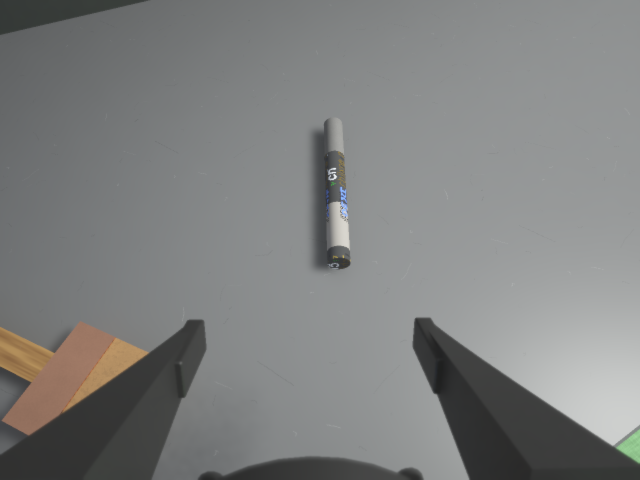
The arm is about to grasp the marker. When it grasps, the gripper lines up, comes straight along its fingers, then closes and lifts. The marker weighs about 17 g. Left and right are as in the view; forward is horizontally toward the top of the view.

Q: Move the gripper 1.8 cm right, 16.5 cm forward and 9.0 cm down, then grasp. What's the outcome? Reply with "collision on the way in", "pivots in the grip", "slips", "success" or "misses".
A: success
